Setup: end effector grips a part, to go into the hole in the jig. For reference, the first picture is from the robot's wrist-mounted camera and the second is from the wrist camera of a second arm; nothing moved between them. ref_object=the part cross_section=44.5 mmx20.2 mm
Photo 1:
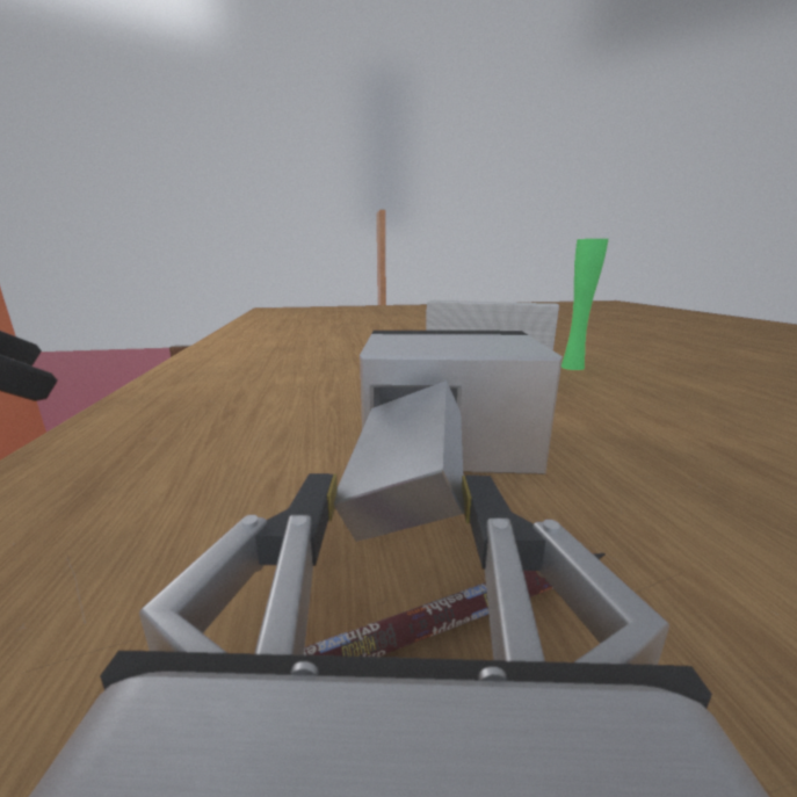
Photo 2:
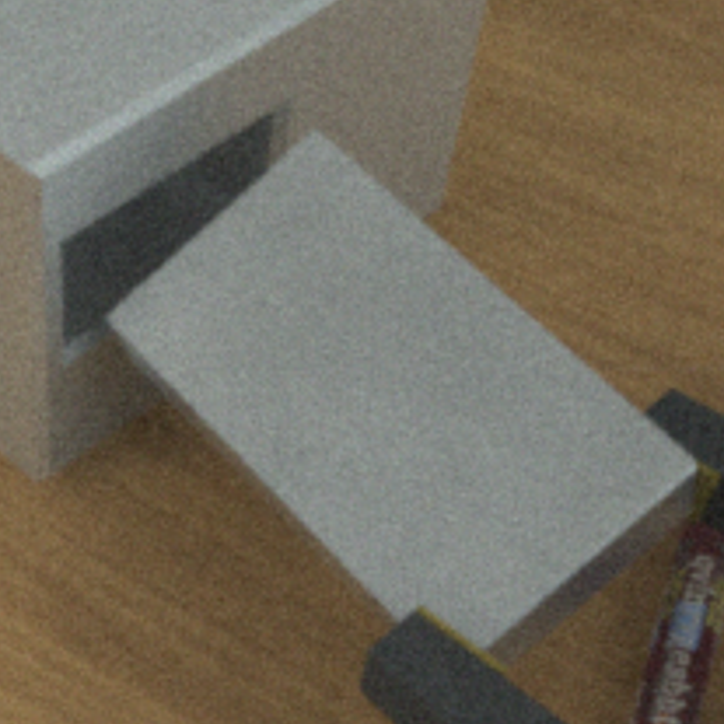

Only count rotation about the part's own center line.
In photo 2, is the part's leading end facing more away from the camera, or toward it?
Away
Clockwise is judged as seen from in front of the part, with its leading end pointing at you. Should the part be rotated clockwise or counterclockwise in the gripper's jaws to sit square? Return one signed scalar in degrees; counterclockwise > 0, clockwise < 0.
25.3
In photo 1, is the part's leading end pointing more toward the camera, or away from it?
Away
